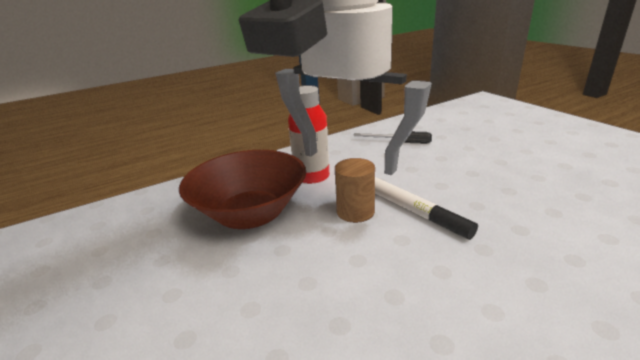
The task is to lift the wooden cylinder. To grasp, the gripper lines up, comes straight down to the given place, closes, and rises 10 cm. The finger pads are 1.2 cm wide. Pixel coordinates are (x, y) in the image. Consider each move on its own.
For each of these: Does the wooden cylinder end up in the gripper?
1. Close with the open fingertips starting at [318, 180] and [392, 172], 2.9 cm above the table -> No
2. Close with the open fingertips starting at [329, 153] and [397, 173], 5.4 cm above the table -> No
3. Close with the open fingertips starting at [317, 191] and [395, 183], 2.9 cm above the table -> Yes
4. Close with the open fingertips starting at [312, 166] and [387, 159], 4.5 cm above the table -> No
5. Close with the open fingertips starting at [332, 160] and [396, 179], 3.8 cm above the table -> No
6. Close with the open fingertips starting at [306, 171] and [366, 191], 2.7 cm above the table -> No
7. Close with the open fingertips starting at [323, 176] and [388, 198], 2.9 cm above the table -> Yes
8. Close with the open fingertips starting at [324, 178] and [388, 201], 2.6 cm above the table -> Yes
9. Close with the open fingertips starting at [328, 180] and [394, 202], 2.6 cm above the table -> Yes
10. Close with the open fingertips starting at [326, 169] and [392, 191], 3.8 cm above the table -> Yes
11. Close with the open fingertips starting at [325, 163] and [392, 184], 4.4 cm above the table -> Yes
